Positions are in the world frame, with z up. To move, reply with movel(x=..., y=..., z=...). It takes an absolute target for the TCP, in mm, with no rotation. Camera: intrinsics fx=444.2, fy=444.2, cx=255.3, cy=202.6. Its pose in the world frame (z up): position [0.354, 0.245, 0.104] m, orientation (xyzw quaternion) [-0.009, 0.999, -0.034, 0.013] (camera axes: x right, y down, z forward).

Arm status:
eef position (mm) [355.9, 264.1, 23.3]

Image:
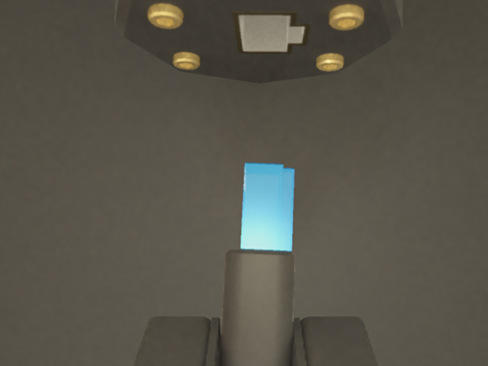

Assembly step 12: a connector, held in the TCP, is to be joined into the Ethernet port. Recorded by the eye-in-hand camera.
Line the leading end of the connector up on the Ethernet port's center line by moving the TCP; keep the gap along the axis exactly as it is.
movel(x=355.9, y=264.1, z=39.1)
